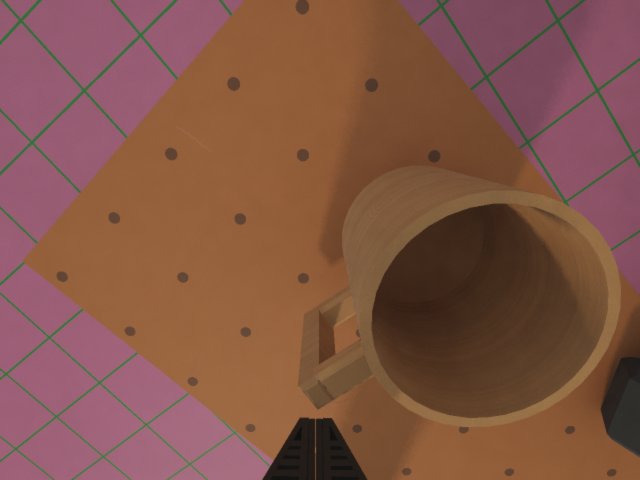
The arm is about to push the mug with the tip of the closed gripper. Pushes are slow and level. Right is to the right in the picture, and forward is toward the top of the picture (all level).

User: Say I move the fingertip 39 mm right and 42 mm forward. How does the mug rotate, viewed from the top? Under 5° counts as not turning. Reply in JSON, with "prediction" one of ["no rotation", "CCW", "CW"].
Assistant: {"prediction": "no rotation"}

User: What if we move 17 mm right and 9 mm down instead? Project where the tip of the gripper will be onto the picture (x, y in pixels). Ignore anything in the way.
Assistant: (360, 414)

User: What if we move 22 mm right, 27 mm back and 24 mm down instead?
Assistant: (368, 443)
